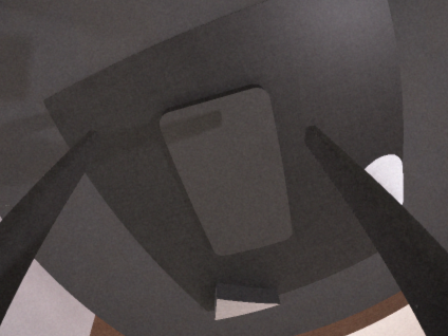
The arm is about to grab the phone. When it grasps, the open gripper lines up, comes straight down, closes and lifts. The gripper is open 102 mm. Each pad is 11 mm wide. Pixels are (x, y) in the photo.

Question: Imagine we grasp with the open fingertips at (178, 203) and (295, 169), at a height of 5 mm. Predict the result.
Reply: It's held firmly, and lifts cleanly.
